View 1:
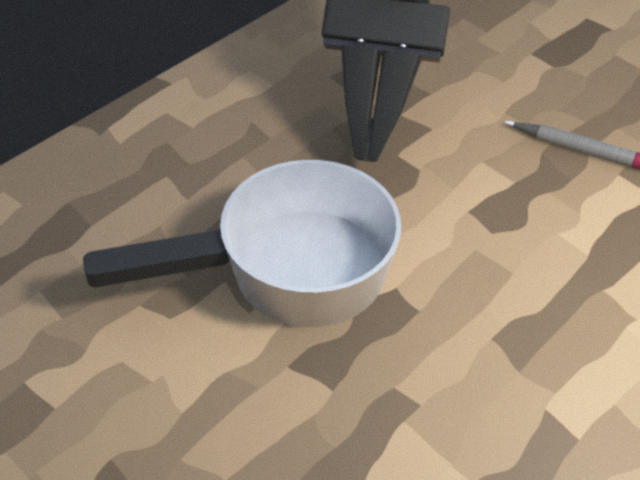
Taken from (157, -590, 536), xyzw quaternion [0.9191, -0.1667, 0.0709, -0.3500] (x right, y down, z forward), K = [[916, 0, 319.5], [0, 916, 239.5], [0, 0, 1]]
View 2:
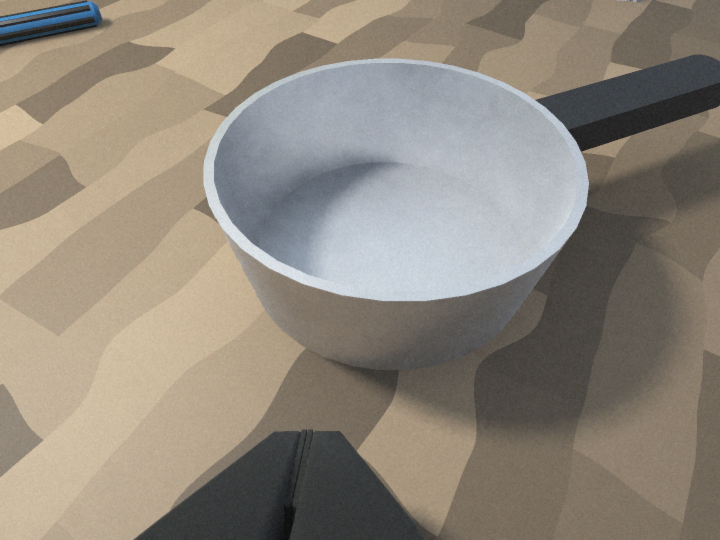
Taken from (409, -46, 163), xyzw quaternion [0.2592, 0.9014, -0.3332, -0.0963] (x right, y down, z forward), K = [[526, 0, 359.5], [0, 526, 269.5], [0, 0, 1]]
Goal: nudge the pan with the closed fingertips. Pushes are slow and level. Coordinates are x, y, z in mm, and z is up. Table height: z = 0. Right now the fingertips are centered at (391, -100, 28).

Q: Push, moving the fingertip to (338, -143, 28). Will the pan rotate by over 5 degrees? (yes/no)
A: no

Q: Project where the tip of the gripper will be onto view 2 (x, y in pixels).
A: (383, 261)

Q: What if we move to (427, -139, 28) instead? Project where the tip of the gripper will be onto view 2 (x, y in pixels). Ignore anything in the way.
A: (125, 397)

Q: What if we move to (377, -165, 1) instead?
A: (262, 312)

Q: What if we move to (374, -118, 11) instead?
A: (333, 392)

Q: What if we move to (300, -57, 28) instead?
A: (667, 402)
